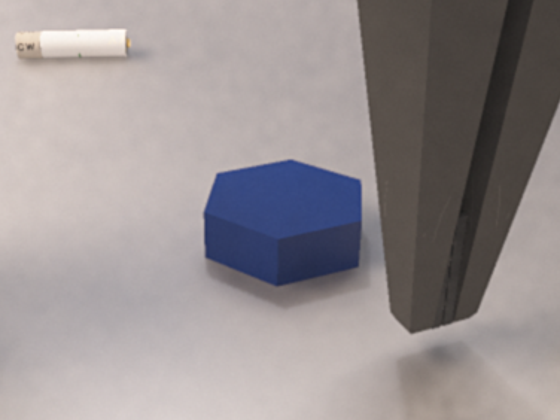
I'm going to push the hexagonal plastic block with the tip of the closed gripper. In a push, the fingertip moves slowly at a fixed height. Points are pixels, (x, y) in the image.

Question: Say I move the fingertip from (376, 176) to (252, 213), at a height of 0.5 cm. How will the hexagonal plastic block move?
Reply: It slides, and turns counterclockwise by about 40° (seen from above).
